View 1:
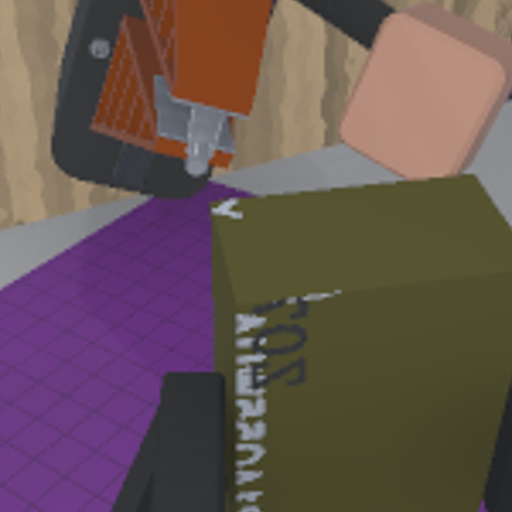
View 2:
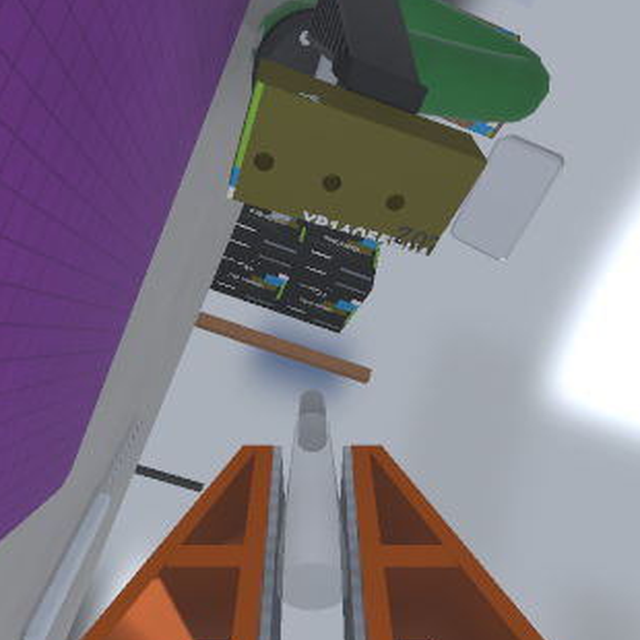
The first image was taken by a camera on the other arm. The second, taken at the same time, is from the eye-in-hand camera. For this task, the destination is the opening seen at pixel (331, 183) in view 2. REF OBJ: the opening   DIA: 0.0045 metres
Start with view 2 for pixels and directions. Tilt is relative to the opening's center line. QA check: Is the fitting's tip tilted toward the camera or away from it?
The tip is tilted 15° away from the camera.
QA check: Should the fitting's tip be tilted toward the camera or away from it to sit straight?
The tip should be tilted 15° toward the camera.
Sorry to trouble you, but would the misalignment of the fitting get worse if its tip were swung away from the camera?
Yes
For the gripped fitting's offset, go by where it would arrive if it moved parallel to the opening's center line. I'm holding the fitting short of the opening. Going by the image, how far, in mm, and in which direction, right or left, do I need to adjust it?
6.2 mm, right
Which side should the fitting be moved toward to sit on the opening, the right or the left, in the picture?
right
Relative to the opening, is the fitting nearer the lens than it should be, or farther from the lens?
Farther
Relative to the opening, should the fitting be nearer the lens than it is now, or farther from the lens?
Nearer
